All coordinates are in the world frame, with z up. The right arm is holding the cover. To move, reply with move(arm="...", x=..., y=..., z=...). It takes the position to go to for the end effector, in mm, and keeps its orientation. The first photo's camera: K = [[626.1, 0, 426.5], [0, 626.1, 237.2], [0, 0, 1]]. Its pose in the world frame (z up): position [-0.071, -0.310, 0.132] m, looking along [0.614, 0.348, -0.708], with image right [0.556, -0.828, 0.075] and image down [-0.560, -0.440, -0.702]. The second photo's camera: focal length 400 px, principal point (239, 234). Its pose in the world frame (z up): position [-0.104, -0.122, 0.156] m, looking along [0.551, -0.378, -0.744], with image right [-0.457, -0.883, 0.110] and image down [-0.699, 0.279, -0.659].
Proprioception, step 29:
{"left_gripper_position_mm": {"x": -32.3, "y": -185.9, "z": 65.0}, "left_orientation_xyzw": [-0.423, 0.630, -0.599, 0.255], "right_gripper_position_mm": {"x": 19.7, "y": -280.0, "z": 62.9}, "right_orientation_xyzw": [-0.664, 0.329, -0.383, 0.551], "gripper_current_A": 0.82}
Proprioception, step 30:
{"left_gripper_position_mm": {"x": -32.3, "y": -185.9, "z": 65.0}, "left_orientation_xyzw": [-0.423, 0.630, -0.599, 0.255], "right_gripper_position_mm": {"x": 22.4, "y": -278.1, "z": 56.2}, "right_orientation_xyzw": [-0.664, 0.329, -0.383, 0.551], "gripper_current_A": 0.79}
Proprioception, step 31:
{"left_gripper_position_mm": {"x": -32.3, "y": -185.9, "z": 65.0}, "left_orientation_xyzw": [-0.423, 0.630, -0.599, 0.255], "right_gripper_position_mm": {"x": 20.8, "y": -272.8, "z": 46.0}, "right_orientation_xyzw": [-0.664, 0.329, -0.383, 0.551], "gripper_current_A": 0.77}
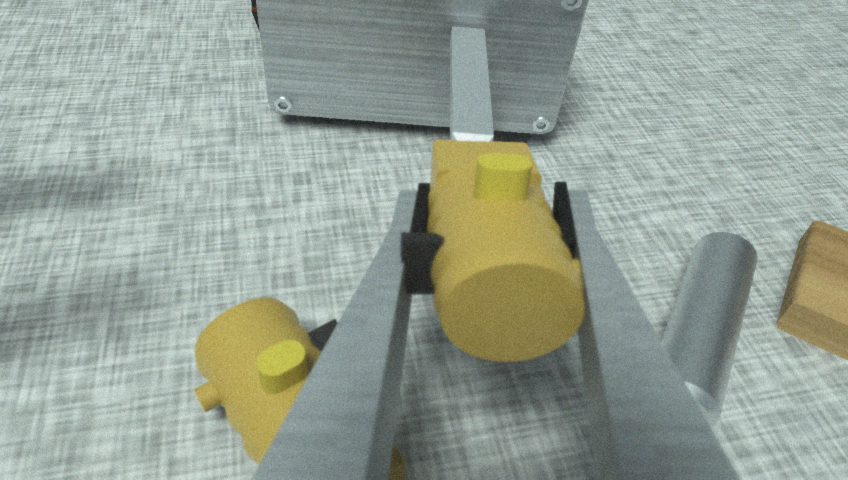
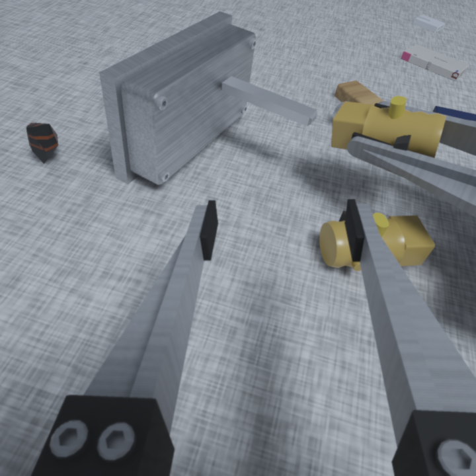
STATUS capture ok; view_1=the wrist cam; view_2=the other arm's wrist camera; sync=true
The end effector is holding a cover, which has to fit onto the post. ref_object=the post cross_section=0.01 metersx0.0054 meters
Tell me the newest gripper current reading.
0.77 A
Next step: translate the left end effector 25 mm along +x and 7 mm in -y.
move(arm="left", x=-7.3, y=-192.9, z=65.0)
